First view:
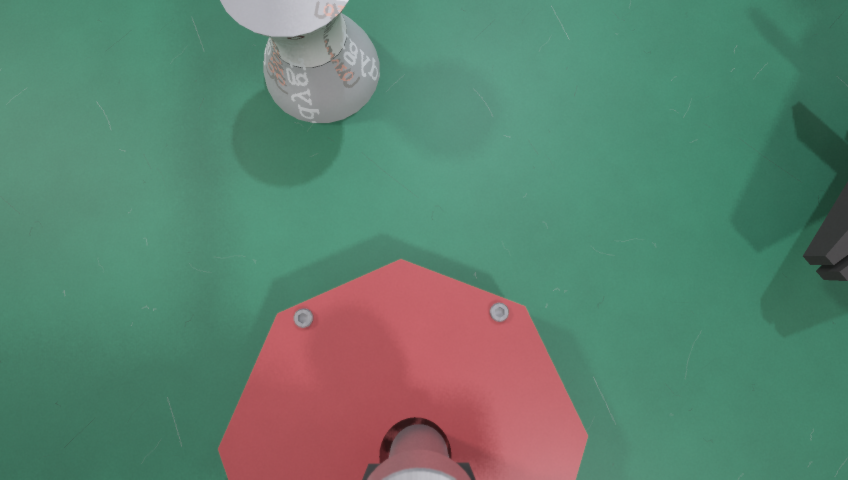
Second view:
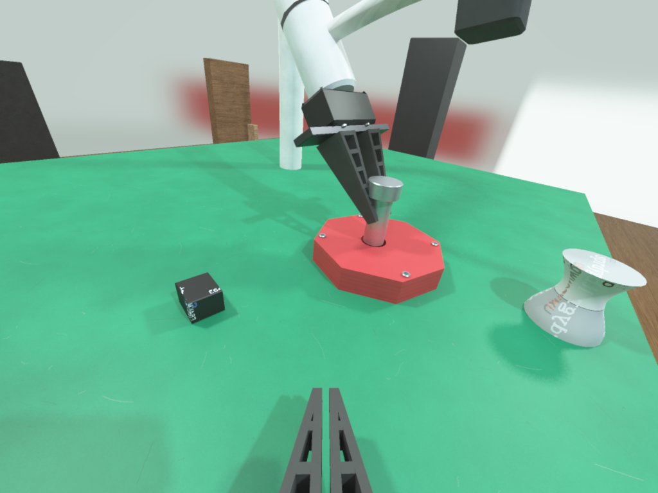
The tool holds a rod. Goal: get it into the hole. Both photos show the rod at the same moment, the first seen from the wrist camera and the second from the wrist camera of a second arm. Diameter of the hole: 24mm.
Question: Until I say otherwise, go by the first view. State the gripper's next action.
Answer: It's lined up and straight, so guide it straight in.
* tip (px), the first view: [418, 455]
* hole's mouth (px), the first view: [415, 455]
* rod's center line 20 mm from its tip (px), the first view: [418, 477]
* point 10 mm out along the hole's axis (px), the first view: [415, 465]
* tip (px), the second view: [373, 240]
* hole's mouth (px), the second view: [373, 240]
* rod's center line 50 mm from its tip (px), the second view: [383, 189]
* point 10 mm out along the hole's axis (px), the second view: [375, 231]
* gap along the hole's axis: 0.2 mm
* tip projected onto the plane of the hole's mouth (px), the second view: [373, 241]
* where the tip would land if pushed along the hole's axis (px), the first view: [418, 454]

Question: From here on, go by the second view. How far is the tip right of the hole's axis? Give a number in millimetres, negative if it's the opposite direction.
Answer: -0.3
